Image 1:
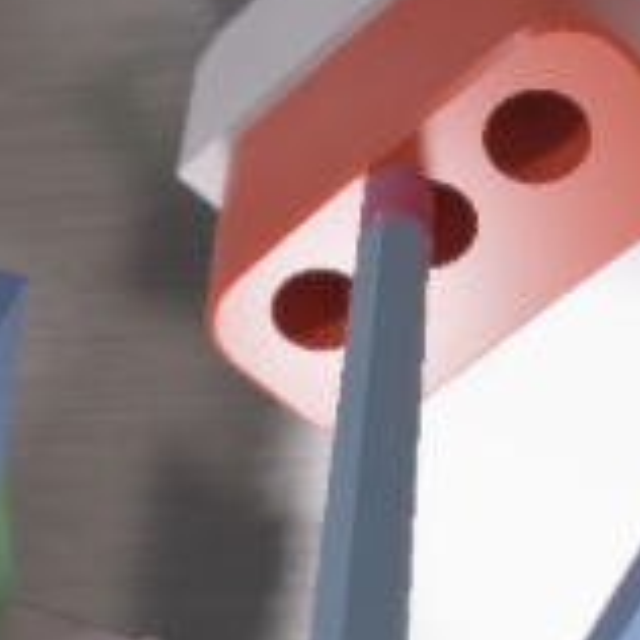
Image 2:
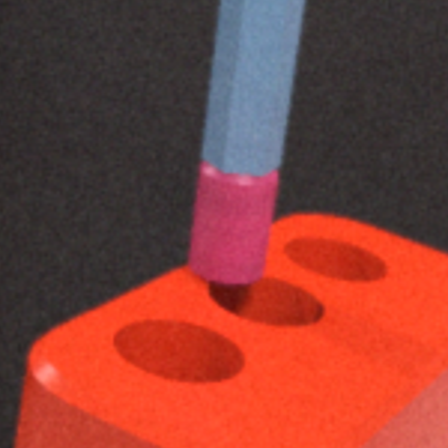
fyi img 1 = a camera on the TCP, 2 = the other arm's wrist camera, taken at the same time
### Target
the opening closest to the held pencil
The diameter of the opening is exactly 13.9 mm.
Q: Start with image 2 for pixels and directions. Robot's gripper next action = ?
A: Tilt the held pencil's back end 4° right, pivoting on its leading end. Shift the held pencil 0.5 cm right and 0.4 cm toward the camera. Then guide it straight in.
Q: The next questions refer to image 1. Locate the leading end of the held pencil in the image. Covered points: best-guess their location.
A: (398, 191)
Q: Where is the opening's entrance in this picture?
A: (425, 225)
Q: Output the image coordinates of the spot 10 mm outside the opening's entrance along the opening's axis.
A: (428, 264)
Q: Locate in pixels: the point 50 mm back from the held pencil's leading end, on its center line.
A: (378, 419)
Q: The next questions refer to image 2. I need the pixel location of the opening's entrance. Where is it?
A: (266, 299)
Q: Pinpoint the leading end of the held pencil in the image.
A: (225, 275)
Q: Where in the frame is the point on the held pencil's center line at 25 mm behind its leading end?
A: (253, 69)
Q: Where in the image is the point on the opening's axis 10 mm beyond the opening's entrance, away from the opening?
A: (284, 219)
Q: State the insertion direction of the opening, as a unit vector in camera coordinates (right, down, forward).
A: [-0.19, 0.90, 0.38]
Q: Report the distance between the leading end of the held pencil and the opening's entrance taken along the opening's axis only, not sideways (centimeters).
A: 0.0 cm
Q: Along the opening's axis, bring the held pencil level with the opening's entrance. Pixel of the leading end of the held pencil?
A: (224, 278)
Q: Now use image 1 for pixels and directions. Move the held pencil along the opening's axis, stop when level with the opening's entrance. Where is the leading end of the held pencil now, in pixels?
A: (398, 190)
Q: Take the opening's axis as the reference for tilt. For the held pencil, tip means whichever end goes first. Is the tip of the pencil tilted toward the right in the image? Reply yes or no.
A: yes
